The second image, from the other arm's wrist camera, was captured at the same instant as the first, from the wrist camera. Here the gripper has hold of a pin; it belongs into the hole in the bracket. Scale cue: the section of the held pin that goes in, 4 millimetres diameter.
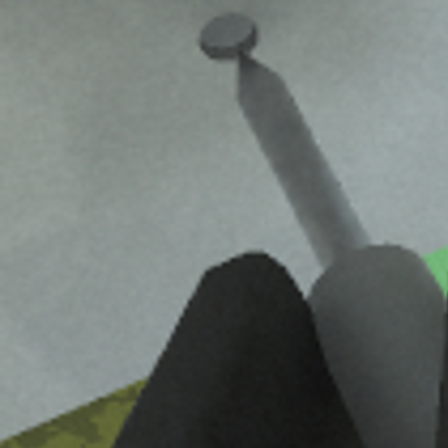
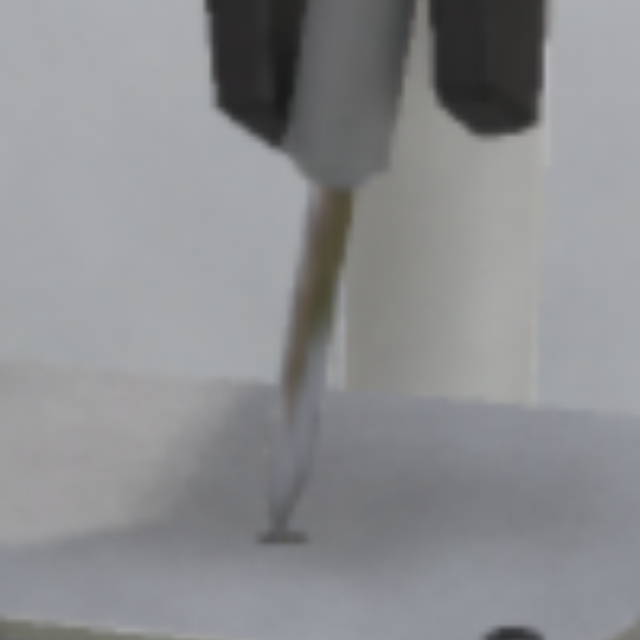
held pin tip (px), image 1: [241, 54]
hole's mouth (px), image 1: [228, 37]
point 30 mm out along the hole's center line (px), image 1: [296, 296]
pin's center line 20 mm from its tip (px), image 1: [312, 189]
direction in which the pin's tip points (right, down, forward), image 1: [-0.34, -0.48, 0.81]
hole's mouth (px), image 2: [282, 538]
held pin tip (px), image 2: [276, 541]
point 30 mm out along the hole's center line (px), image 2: [283, 193]
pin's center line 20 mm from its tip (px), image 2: [312, 314]
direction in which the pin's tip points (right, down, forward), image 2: [-0.16, 0.97, 0.20]
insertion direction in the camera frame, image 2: [-0.01, 0.98, 0.21]
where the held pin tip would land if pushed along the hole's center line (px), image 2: [276, 543]
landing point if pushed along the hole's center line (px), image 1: [241, 53]

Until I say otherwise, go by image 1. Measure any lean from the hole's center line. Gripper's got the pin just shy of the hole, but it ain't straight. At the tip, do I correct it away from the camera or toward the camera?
Toward

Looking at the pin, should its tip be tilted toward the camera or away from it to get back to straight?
toward

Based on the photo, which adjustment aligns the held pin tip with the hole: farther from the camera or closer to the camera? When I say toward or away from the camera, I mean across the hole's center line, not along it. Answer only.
closer

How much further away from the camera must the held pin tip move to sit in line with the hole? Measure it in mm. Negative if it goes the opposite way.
-2

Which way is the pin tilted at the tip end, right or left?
Left

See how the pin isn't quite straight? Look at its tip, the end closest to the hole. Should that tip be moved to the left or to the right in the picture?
Right
